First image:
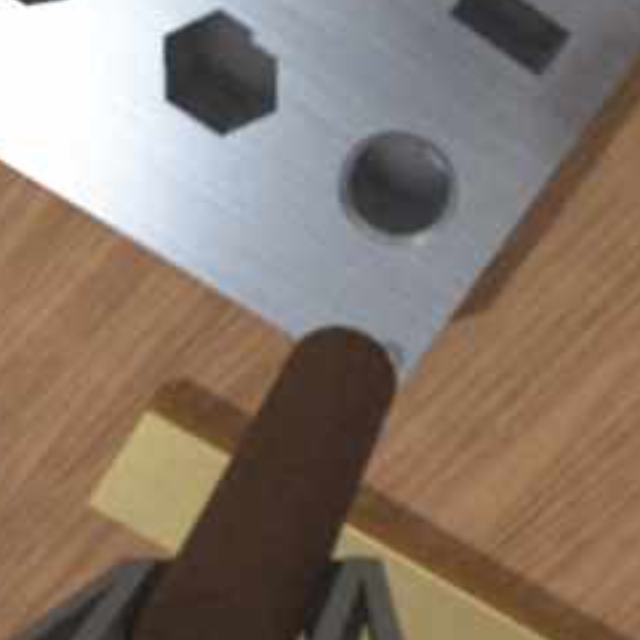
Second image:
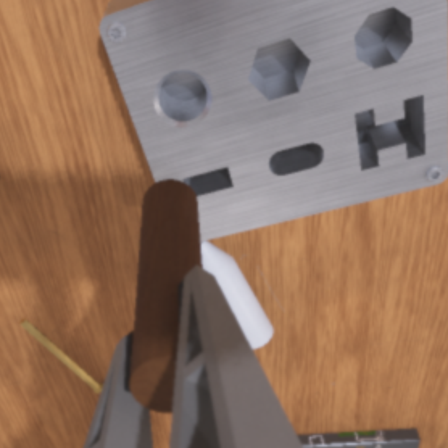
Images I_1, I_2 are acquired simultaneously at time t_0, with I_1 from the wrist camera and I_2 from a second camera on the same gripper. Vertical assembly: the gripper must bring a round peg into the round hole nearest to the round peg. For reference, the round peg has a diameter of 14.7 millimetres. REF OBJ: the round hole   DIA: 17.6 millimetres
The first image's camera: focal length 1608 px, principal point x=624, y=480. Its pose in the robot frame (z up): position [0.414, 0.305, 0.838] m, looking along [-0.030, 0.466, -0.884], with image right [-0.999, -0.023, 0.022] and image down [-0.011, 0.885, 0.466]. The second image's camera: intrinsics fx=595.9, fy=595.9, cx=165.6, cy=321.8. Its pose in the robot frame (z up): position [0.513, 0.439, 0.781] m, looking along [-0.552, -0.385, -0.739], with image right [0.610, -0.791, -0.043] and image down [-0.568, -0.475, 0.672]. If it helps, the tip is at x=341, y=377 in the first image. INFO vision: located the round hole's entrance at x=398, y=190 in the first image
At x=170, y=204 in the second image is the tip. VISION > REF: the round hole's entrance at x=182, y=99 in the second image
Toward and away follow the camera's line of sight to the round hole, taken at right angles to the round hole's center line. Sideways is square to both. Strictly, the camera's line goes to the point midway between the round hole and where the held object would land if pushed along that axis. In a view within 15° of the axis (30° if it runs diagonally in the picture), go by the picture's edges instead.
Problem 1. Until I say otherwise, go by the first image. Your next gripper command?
Swing the round peg's back end 3° right, pivoting on its tip. Move the round peg 2 mm towards the camera. Then slide it straight in.

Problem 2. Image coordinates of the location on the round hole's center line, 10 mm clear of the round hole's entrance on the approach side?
x=392, y=209

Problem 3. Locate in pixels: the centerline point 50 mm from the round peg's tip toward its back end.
x=250, y=570

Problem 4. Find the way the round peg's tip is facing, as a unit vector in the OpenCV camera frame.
[0.03, -0.46, 0.89]

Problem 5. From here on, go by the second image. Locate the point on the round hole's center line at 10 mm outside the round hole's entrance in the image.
x=182, y=111

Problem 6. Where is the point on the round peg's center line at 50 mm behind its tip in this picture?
x=170, y=327

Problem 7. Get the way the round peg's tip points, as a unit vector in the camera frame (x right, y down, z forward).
[0.00, -0.64, 0.77]

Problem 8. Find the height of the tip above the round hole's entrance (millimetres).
73 mm

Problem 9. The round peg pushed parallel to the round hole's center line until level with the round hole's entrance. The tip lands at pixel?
x=178, y=95

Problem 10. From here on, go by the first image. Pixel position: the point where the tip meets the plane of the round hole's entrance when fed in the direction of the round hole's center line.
x=398, y=202

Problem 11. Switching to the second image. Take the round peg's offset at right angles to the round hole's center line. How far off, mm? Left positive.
2 mm

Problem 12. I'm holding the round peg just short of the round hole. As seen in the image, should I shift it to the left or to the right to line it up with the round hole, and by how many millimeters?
To the right, 2 mm

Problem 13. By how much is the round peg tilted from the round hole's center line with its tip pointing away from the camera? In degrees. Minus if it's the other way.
+2

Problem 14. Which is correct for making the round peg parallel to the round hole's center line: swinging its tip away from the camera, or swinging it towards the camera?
towards
